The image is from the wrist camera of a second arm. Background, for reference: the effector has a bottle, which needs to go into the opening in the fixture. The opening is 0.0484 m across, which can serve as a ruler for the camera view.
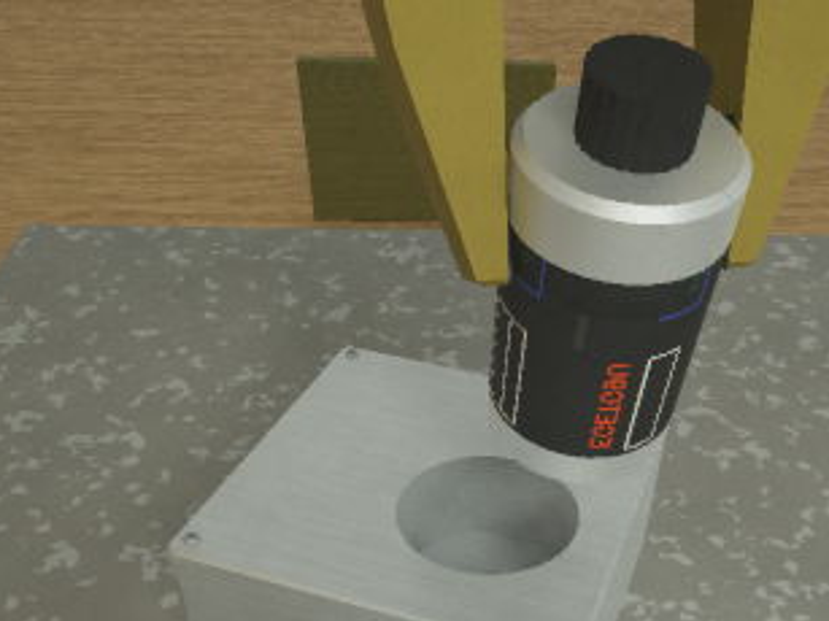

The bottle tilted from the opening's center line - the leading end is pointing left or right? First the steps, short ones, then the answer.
Leading end at (575, 420)
50 mm back along its center line: (613, 236)
If it were straight, that would be at (599, 211)
The difference has a component of 14.0 px right
At about 4.97 px/mm, that's 14.0 / 4.97 = 2.8 mm
Its back end leans asin(2.8 / 50) = 3° that way, so its leading end points left
Answer: Left
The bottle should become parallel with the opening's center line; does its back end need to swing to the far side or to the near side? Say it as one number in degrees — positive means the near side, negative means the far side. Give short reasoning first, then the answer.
If it were straight, the bottle would be seen about 57° from end-on
It's seen about 46° from end-on
Its back end leans 57 - 46 = 11° to the near side, so its leading end points to the far side
Answer: -11
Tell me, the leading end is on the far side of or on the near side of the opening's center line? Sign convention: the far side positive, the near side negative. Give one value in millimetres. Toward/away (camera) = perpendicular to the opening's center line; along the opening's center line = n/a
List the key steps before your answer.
Leading end at (575, 420), opening at (487, 511)
Gap along the axis ≈ 24.8 mm
Pushed straight in, it lands at (566, 499)
Its miss has a component of 17.0 px to the far side
Scale that way ≈ 2.4 px/mm
Offset = 17.0 / 2.4 = 7.1 mm
Answer: 7.1
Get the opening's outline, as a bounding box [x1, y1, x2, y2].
[395, 456, 578, 574]
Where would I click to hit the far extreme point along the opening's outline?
(494, 456)
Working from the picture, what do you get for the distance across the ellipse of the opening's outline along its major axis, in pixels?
184 px
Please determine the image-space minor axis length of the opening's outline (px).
118 px
